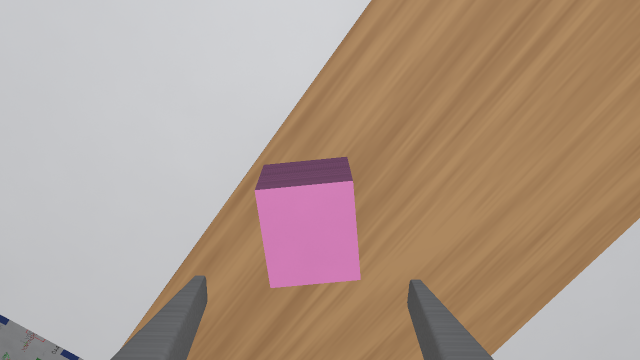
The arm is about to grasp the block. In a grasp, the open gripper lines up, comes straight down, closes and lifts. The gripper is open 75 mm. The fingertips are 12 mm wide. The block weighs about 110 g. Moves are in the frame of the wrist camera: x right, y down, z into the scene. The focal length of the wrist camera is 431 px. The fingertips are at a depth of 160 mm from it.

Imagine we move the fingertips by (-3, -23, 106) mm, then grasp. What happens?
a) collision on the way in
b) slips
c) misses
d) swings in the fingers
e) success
e

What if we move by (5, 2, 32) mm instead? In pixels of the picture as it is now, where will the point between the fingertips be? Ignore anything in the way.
(322, 276)

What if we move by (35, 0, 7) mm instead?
(398, 285)

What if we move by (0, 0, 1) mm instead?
(308, 289)

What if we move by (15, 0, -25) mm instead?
(355, 310)

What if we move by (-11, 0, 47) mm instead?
(288, 265)

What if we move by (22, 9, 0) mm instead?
(368, 315)

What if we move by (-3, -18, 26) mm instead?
(303, 233)
